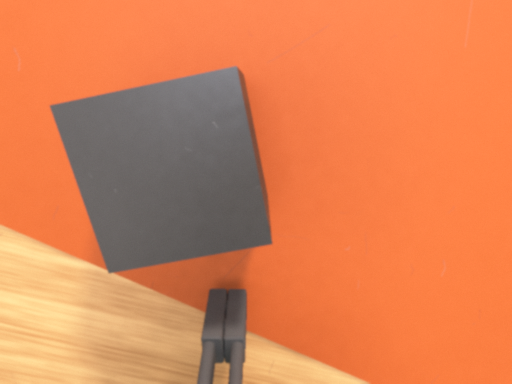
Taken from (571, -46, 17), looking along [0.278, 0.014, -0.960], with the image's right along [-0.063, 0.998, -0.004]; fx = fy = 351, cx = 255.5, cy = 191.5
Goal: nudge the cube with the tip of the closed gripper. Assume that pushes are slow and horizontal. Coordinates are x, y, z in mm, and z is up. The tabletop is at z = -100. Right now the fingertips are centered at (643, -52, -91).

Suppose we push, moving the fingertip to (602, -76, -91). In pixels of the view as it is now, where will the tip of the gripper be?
(159, 185)

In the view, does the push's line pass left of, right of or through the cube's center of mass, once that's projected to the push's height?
Left of it

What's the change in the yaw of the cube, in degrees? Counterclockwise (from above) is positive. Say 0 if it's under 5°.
-26
